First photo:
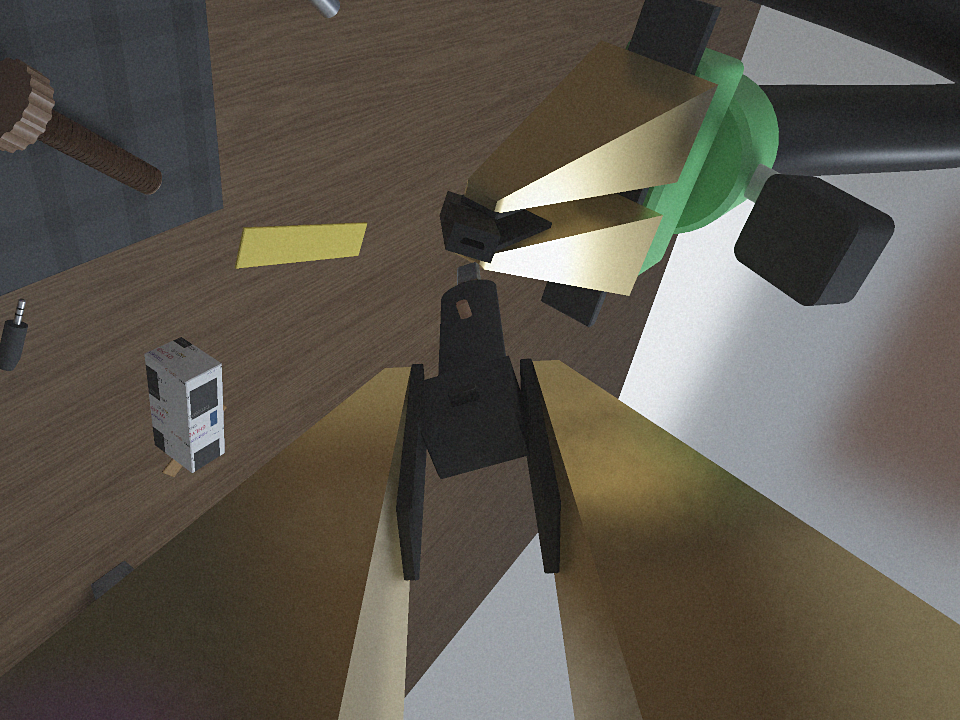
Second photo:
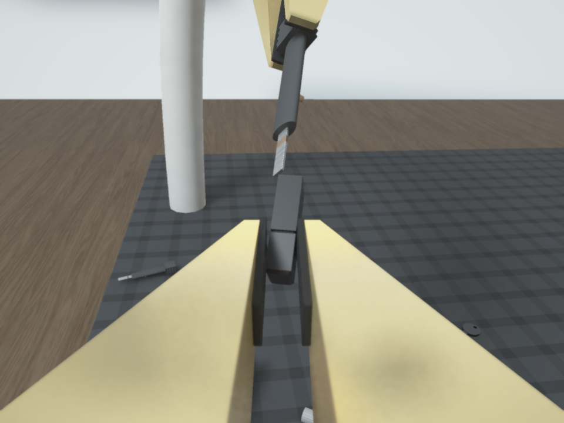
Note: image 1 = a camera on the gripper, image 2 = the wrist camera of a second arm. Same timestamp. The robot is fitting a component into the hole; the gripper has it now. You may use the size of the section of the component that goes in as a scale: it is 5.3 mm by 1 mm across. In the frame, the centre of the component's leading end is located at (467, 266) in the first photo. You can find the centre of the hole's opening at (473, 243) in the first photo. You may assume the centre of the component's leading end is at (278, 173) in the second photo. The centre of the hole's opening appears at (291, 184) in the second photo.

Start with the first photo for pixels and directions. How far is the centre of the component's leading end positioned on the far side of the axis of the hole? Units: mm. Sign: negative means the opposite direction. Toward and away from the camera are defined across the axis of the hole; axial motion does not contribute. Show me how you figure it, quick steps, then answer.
The first photo: tip at (467, 266), hole at (473, 243)
The second photo: tip at (278, 173), hole at (291, 184)
Let g be the gap along the axis, d the offset away from the first photo's camera, and s the offset to the right in the first photo
s ≈ -2.5 mm
In the first photo it looks 4.6 mm out along the axis: 0.33 g + 0.95 d + 0.02 s = 4.6
In the second photo it looks 2.9 mm out along the axis: 0.88 g + 0.2 d + 0.44 s = 2.9
Solving: g = 3.7 mm, d = 3.6 mm
Answer: 3.6
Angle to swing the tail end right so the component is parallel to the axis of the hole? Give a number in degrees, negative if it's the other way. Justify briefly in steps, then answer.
Tip at (467, 266)
50 mm back along its center line: (472, 373)
If it were straight, that would be at (492, 372)
The difference has a component of 19.6 px left
At about 6.16 px/mm, that's 19.6 / 6.16 = 3.2 mm
Its tail end leans asin(3.2 / 50) = 4° that way, so its tip points right
Answer: 4
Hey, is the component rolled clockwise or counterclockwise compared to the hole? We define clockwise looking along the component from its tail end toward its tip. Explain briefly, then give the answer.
Across its tip, its midline runs from (456, 269) to (478, 263)
Matched to the hole, that would run from (456, 262) to (478, 269)
So it's rolled about 37° counterclockwise
Answer: Counterclockwise
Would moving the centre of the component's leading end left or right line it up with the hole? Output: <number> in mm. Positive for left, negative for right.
-2.5
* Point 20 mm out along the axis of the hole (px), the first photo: (481, 274)
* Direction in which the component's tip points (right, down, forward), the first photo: [-0.03, -0.46, 0.89]
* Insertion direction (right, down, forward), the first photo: [-0.10, -0.46, 0.88]
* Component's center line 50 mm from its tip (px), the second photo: (294, 55)
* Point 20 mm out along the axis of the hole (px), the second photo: (299, 128)
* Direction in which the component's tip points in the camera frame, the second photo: [-0.11, 0.87, -0.48]
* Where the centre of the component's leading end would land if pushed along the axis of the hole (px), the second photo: (277, 184)
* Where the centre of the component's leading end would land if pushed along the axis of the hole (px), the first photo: (466, 260)
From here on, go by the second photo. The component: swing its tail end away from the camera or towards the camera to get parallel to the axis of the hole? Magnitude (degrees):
Towards, 4°
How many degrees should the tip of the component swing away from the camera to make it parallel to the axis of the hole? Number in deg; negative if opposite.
4
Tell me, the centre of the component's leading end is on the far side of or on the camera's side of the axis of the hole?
Far side
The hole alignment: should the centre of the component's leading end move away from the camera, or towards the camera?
Towards
